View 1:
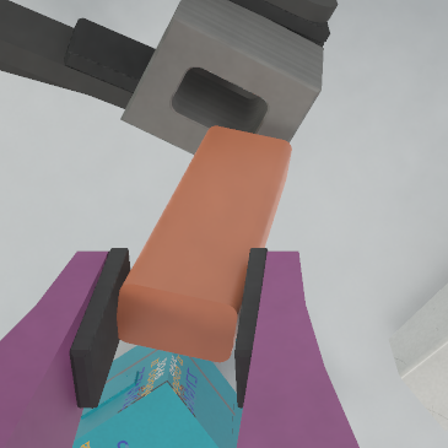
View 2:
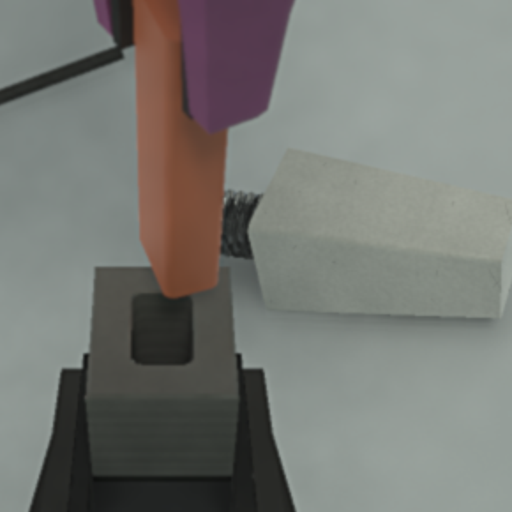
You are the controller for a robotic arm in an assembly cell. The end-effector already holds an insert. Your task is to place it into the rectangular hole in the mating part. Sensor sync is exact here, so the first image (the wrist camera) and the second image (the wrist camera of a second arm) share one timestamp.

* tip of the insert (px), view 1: (247, 156)
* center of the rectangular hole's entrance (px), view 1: (219, 106)
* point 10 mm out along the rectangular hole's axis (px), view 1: (208, 145)
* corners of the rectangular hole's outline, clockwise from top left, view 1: (191, 63), (271, 104), (246, 147), (167, 108)
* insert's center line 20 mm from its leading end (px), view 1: (208, 247)
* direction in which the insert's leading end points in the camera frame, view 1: [0.10, -0.37, 0.92]
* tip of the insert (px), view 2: (177, 258)
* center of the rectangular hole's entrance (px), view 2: (162, 326)
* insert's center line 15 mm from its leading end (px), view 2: (180, 155)
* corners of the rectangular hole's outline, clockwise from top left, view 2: (132, 291), (192, 291), (194, 363), (129, 363)
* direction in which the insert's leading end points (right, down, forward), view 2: [0.00, 0.62, 0.79]
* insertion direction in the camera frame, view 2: [0.00, 0.69, 0.72]
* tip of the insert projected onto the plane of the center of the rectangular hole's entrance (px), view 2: (177, 292)
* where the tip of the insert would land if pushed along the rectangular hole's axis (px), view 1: (251, 135)
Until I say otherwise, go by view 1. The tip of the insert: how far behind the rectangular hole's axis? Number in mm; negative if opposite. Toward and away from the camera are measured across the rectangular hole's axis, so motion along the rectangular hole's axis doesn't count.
2.9
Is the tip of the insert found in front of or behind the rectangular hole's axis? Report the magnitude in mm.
behind, 2.9 mm
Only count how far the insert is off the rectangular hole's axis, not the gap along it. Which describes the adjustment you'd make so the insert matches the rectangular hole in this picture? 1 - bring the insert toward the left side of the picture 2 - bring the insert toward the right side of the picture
1
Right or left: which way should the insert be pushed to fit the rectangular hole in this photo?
It should be pushed to the left.
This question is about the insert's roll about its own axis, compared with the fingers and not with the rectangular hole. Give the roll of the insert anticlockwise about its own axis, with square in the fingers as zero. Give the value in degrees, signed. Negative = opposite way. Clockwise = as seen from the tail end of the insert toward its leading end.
-11
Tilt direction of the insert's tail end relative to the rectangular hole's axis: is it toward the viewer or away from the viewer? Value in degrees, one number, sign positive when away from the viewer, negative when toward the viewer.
-1
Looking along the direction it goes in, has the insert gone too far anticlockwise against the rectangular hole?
Yes
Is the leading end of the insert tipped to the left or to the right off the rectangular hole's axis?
right
